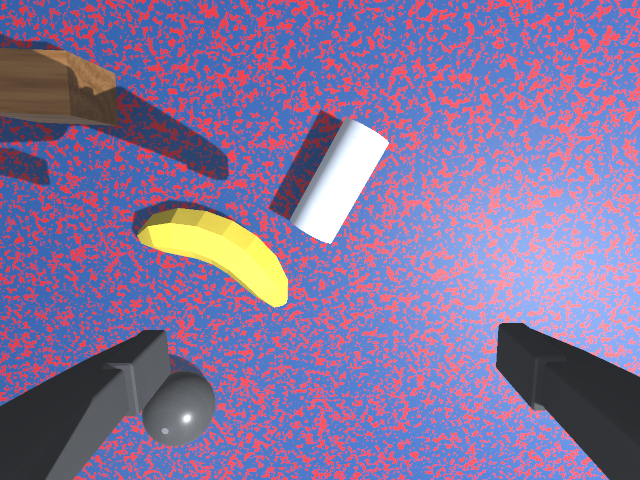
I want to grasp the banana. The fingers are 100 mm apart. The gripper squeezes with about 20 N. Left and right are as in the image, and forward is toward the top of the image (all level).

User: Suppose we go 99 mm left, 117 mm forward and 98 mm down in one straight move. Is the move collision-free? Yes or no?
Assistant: Yes
